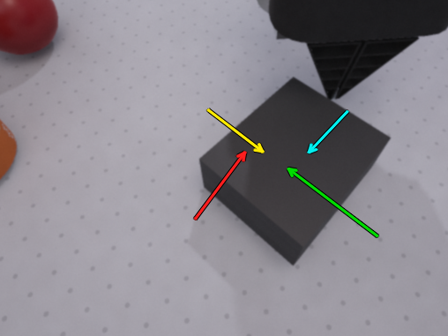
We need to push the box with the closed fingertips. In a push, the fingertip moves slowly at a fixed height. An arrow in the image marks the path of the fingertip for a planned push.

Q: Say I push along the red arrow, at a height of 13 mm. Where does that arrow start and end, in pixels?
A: From (195, 218) to (244, 152)

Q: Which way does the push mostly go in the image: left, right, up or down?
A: up

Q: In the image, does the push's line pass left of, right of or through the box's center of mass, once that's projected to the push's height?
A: Left of it

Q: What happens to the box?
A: It slides, and turns clockwise by about 35° (seen from above).
